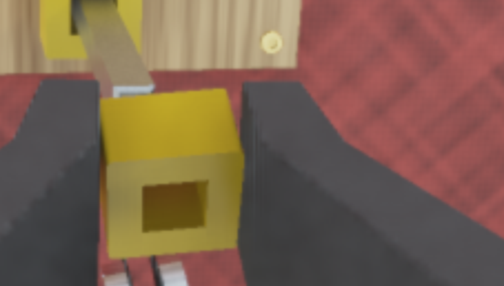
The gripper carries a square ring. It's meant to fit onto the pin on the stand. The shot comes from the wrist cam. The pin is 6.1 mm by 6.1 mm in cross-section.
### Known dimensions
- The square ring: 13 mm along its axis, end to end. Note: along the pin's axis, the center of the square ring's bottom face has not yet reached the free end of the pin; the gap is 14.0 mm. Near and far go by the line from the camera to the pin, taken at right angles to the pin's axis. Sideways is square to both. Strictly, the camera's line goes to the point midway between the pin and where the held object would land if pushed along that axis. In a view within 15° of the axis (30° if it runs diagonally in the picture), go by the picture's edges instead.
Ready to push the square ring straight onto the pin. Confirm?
No. Swing the square ring's rear end 8.0° right and 18.9° toward the camera, pivoting on its leading end. Twist it 4.4° clockwise, as seen from its rear end. Shift the square ring 1 mm left. Then push it straight on.

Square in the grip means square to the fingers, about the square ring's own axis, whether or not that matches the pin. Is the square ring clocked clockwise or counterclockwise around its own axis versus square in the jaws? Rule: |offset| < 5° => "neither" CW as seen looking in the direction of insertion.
neither

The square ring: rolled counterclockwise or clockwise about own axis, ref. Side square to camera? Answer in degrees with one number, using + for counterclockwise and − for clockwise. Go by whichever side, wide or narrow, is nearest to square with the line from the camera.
-9.5

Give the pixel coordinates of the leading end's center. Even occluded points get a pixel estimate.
(160, 141)

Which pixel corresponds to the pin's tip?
(134, 107)

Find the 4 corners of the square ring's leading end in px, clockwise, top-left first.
(95, 97), (226, 86), (221, 182), (98, 193)

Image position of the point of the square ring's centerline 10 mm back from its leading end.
(171, 191)

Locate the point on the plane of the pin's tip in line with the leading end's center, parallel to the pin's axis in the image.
(145, 107)
